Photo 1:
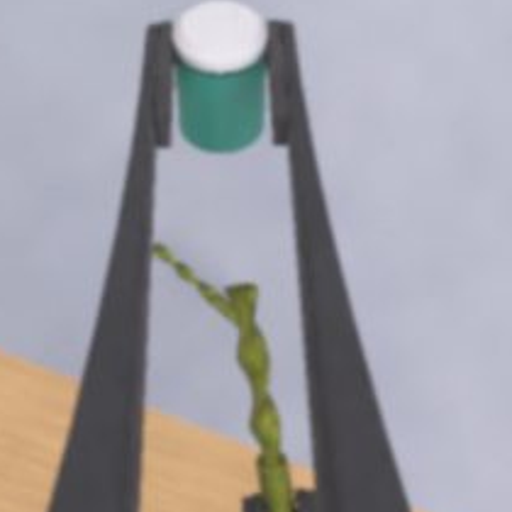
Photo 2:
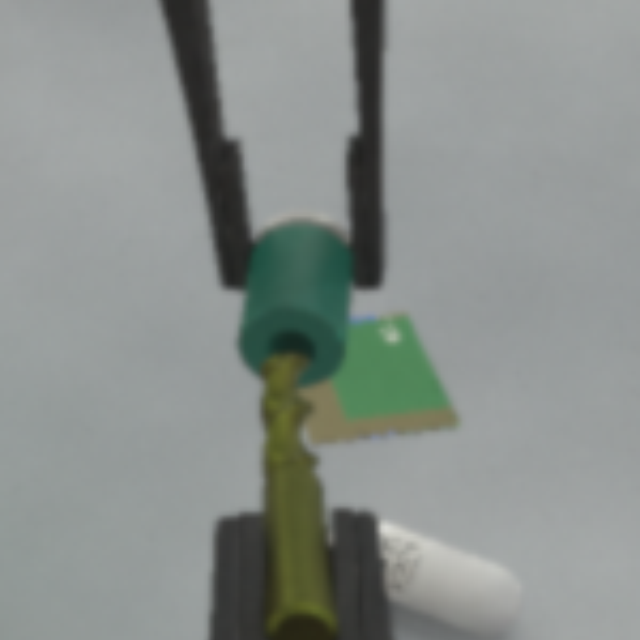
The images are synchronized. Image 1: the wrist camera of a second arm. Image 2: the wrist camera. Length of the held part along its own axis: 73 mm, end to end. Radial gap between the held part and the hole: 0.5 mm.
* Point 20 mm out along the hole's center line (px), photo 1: (222, 191)
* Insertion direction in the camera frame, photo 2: [0.11, -0.76, 0.65]
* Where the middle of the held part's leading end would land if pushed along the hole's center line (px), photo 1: (240, 204)
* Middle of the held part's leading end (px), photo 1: (240, 287)
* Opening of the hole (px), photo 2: (291, 349)
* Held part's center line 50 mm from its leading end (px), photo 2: (295, 529)
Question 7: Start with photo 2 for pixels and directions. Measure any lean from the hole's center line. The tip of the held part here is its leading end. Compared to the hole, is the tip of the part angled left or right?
Left.
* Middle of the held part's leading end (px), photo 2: (284, 366)
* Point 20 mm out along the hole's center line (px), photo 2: (277, 446)
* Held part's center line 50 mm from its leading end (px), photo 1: (277, 496)
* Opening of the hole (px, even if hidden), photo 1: (221, 122)
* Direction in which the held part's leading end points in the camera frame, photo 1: [-0.17, -0.94, -0.31]
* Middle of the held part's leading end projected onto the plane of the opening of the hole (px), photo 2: (301, 244)
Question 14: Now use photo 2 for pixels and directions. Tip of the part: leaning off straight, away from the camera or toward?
Away
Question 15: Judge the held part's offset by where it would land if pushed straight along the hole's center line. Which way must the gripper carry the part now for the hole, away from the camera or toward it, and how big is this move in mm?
Away from the camera, 19.4 mm.
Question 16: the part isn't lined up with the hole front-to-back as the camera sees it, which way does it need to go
back, away from the camera
